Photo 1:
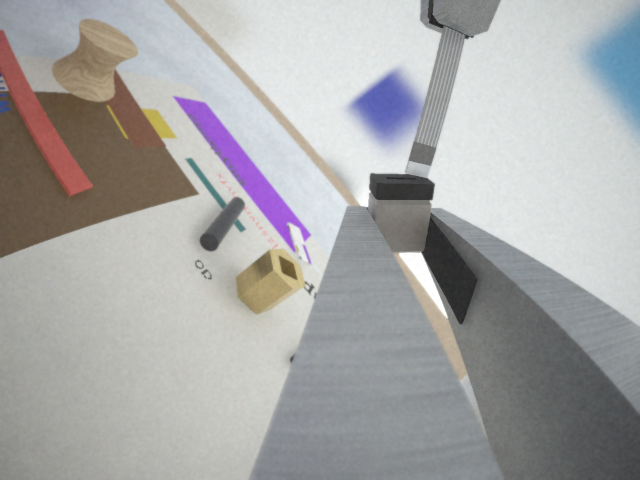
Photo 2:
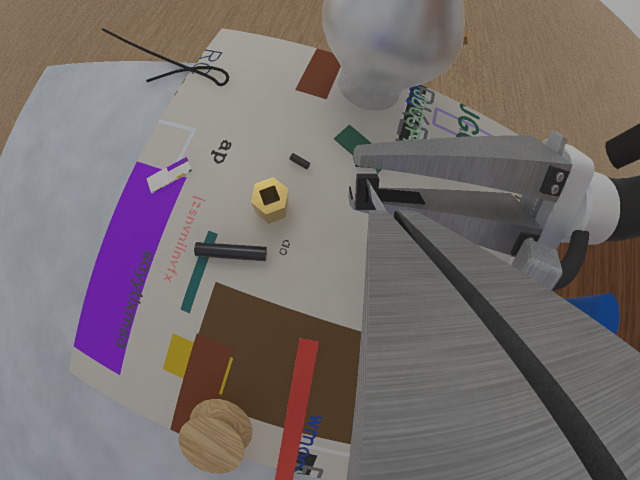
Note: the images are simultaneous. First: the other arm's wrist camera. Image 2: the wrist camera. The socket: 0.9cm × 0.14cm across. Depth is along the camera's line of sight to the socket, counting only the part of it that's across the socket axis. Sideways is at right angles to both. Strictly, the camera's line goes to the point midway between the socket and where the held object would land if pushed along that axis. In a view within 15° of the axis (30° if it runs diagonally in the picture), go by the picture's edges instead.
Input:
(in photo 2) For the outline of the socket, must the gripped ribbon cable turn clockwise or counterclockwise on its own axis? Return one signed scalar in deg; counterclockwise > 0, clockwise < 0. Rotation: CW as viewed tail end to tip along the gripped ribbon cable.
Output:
-12
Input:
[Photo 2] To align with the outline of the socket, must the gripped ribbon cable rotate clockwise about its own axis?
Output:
Yes
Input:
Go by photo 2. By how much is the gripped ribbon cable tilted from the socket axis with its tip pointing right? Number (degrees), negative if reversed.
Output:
-3
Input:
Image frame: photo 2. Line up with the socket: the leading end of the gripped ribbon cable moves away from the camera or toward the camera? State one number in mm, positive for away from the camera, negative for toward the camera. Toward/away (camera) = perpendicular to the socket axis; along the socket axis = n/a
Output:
4.3
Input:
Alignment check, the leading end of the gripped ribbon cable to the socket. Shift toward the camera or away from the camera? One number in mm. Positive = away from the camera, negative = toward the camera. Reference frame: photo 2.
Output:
4.3
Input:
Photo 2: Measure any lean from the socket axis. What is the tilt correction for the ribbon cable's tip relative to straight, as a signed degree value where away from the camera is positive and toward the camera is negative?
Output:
-11°
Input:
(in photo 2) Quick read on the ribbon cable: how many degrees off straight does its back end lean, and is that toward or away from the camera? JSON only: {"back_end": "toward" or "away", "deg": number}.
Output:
{"back_end": "toward", "deg": 11}
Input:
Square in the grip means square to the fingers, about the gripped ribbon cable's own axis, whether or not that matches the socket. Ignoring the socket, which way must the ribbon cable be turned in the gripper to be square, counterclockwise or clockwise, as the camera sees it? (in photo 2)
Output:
It must be turned clockwise in the gripper.
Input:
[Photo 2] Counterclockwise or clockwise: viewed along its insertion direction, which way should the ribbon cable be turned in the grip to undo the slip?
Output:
It should be turned clockwise in the grip.
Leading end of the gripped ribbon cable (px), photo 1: (416, 175)
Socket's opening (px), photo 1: (402, 178)
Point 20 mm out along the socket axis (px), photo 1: (407, 112)
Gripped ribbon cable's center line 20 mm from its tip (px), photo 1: (434, 112)
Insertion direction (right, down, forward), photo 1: [0.00, 0.88, 0.47]
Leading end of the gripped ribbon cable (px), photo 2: (368, 187)
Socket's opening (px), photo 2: (367, 194)
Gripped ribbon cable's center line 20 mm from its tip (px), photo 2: (375, 200)
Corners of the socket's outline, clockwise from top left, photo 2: (366, 186), (369, 186), (368, 202), (365, 202)
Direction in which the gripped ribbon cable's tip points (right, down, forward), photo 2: [-0.01, -0.44, 0.90]
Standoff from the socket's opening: 1.0 mm
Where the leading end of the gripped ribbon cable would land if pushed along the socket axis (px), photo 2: (367, 186)
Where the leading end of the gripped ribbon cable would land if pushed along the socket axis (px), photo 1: (415, 178)
